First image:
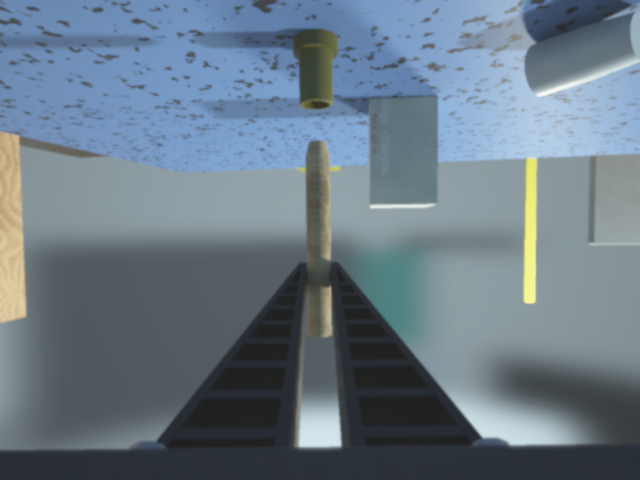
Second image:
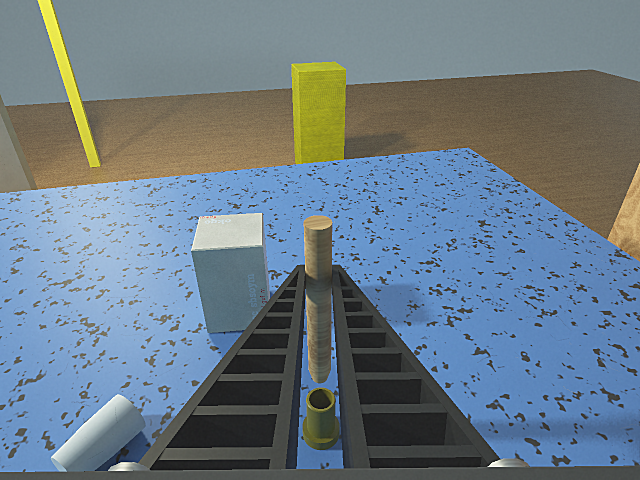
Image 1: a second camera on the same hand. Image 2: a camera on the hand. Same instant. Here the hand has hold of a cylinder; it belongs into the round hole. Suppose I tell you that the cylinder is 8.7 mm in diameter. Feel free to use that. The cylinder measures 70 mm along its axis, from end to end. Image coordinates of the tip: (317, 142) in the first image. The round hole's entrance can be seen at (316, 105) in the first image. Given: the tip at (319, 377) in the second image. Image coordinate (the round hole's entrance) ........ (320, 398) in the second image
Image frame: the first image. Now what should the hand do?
It's lined up and straight, so guide it straight in.
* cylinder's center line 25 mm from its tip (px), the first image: (318, 211)
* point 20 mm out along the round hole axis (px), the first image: (316, 161)
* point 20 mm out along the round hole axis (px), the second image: (320, 365)
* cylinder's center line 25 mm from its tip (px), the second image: (319, 330)
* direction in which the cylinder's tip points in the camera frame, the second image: [0.01, 0.84, 0.54]
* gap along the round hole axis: 13 mm
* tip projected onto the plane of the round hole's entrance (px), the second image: (320, 398)
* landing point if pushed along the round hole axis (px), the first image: (316, 105)
